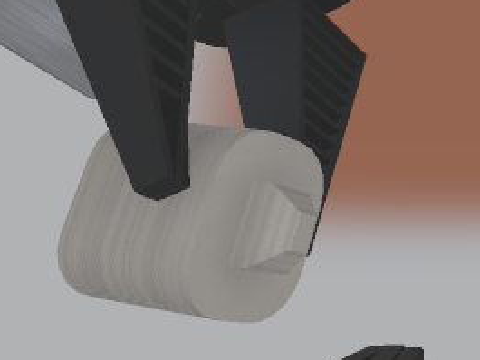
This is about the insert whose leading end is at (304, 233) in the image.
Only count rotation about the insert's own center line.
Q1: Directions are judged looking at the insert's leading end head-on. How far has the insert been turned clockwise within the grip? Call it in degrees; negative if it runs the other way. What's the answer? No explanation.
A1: -11.0

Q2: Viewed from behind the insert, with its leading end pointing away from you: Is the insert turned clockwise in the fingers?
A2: Yes

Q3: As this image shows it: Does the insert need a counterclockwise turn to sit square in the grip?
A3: No

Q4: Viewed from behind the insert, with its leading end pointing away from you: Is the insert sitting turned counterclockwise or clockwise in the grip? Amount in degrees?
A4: Clockwise, 11.0°
